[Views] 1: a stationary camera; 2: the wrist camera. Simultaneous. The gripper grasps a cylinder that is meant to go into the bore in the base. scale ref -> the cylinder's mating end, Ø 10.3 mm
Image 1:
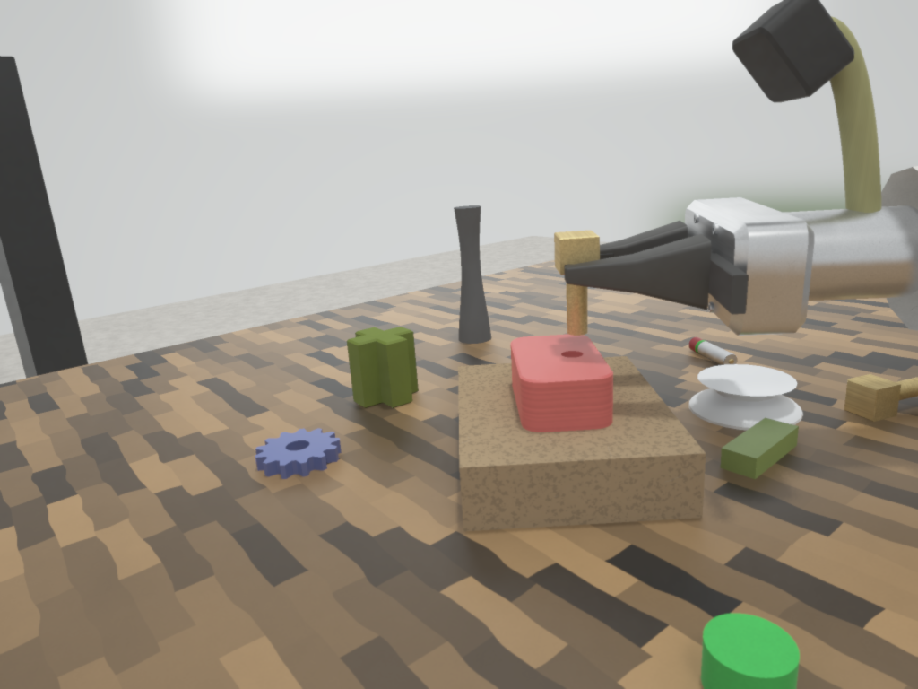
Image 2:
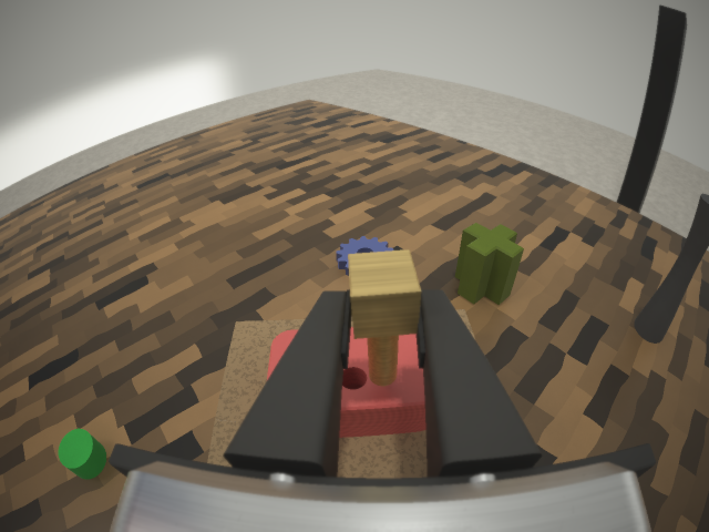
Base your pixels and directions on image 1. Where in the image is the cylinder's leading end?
(577, 332)
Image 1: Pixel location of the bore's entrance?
(572, 354)
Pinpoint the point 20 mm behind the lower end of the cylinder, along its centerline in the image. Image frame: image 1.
(576, 293)
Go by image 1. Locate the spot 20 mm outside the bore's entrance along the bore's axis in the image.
(571, 314)
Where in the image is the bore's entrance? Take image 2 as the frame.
(353, 378)
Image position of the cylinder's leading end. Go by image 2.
(382, 374)
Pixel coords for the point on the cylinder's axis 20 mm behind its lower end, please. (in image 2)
(382, 339)
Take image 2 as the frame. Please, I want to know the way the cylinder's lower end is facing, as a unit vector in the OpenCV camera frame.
[0.06, 0.78, 0.62]
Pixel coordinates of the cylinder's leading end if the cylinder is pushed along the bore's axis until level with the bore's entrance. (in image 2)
(382, 385)
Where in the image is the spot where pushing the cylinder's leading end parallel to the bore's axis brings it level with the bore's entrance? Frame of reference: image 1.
(577, 346)
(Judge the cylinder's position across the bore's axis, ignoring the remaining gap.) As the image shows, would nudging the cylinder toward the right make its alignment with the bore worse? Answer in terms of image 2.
Yes
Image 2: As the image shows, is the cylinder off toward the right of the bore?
Yes
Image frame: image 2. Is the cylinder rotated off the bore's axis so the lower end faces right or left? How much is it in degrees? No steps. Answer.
right, 2°
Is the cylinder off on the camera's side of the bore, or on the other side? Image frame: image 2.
the camera's side
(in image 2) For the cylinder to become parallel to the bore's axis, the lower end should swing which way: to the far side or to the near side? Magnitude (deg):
0°
